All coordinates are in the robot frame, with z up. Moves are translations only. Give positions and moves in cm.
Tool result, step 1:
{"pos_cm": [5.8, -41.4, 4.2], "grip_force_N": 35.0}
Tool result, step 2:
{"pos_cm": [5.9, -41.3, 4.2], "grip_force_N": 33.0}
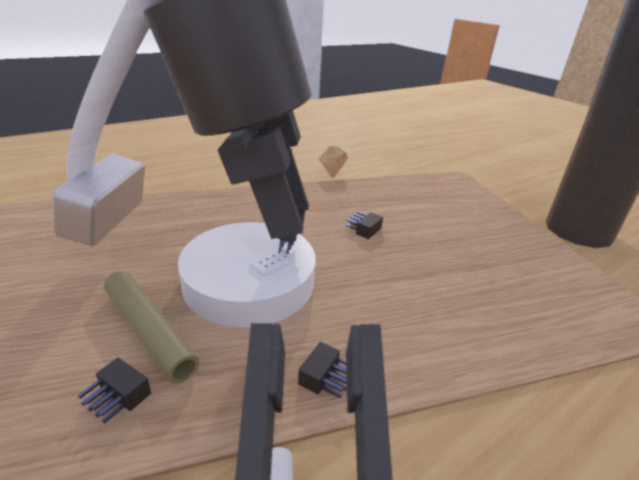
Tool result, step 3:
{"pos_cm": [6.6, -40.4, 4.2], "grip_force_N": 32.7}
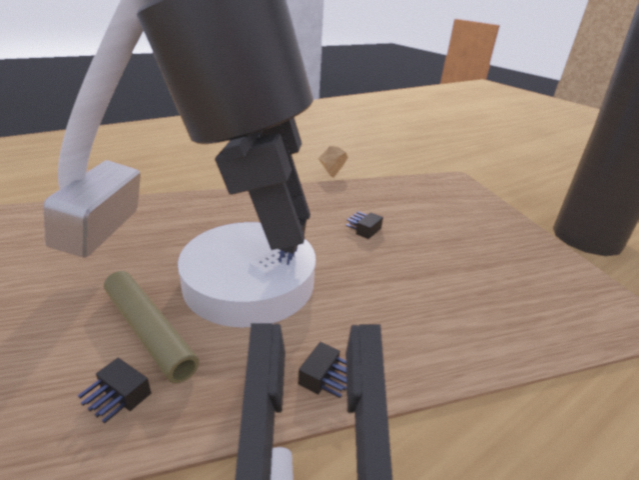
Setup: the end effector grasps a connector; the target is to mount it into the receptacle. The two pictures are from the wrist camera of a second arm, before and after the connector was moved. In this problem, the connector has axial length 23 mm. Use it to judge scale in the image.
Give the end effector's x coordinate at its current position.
6.6 cm
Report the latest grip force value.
32.7 N
